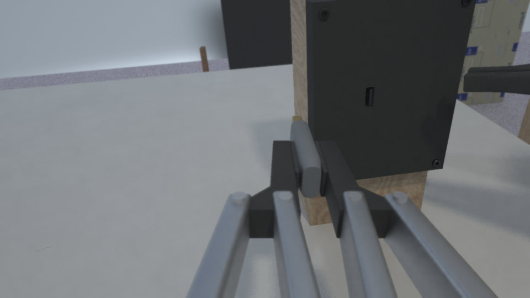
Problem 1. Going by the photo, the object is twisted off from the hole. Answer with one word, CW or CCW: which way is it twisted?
CW

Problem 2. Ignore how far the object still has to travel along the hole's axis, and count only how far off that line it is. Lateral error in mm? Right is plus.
-44 mm

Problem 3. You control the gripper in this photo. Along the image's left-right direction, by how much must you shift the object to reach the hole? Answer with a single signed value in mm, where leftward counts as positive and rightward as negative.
-44 mm

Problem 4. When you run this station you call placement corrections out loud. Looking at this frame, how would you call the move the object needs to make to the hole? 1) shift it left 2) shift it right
2

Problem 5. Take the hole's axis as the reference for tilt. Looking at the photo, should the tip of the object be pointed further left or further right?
It should be pointed further left.

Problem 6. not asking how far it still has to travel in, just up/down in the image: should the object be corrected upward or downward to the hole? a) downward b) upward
b

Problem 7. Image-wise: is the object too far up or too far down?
Too far down

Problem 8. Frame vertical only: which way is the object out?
Toward the bottom
